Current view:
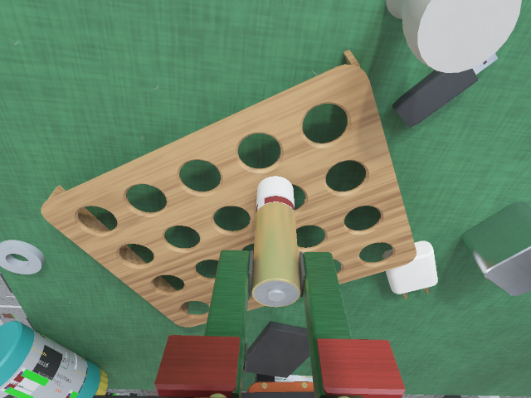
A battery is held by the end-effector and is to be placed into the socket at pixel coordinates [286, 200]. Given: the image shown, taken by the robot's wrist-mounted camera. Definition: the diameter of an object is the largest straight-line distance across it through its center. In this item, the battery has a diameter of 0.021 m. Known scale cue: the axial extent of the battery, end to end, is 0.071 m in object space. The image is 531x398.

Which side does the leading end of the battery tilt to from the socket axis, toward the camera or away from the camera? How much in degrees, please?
0 deg
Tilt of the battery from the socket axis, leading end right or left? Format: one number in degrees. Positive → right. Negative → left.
+3
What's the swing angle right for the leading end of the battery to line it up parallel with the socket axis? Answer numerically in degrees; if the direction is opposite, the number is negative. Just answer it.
-3
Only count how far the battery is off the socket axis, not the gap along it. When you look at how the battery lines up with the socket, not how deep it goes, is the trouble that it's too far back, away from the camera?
No
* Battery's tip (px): (275, 190)
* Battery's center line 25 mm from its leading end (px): (275, 220)
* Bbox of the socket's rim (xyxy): [267, 185, 305, 215]
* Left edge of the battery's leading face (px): (257, 191)
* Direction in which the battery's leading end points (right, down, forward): [0.02, -0.65, 0.76]
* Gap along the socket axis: 3.3 mm
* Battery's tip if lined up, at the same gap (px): (286, 204)
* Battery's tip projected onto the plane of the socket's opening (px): (274, 186)
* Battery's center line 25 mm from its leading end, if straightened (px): (277, 219)
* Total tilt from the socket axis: 3 deg
